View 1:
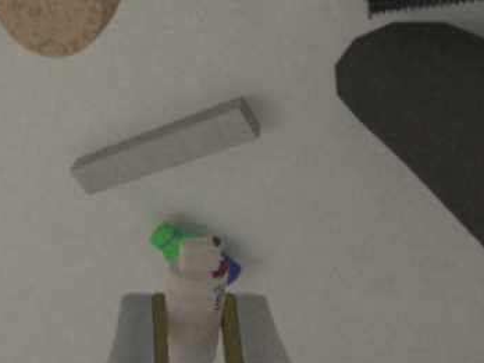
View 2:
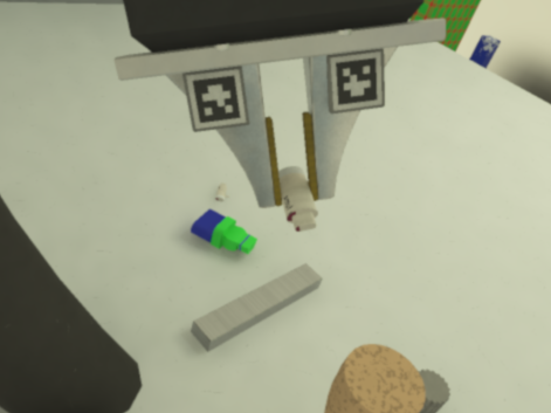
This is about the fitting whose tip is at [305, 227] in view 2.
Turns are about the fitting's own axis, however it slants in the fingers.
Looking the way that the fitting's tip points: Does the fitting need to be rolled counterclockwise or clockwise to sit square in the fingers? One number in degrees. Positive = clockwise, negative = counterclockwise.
-4

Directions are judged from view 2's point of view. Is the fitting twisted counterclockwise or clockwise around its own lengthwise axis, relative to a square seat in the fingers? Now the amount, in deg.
counterclockwise, 4°
